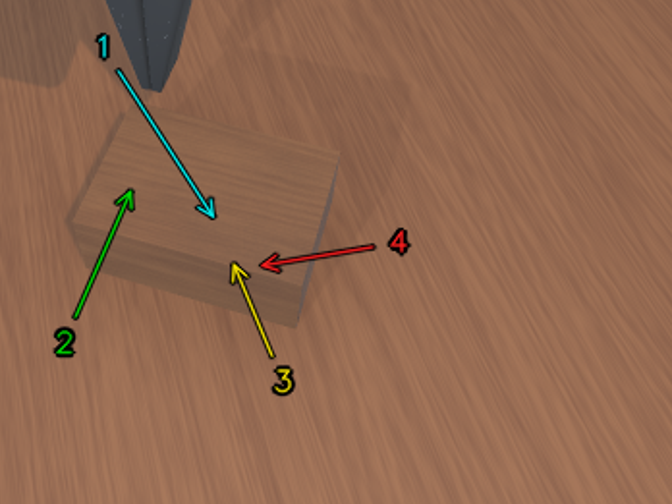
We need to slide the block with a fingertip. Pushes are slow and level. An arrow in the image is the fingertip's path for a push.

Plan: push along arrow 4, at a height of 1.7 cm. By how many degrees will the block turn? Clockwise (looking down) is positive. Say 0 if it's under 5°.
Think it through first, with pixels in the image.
The push goes from [372, 247] to [262, 265].
In the image, it goes mostly left.
The center of mass is at [211, 210]. Projected to the push's height, it's at [210, 205].
The push's line passes below the center of mass.
Pushing left, below the center of mass, turns it clockwise.
Answer: 14
